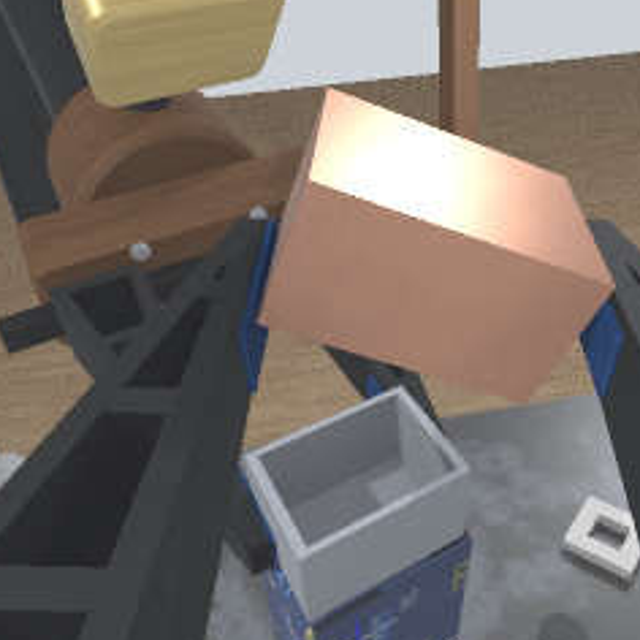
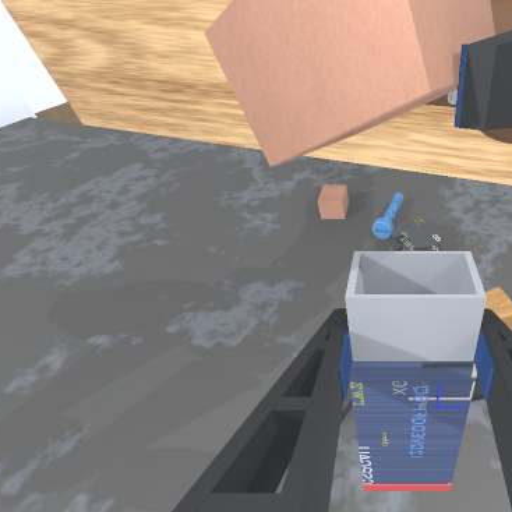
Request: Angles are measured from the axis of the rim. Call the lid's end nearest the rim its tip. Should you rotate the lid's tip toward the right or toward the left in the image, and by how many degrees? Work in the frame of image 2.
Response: Toward the left, 20°
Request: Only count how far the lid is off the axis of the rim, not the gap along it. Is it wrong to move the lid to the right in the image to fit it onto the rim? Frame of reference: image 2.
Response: No
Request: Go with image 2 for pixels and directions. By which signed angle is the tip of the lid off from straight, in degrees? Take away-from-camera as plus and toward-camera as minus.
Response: -10°
